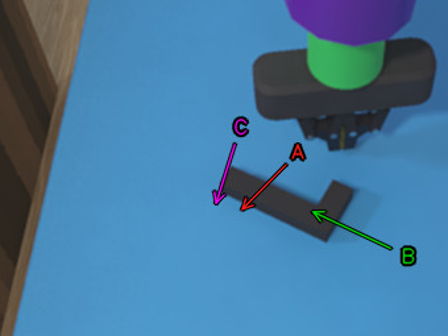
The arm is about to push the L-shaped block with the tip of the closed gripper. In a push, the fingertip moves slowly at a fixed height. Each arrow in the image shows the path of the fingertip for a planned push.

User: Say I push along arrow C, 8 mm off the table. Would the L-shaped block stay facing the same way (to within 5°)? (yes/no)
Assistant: no
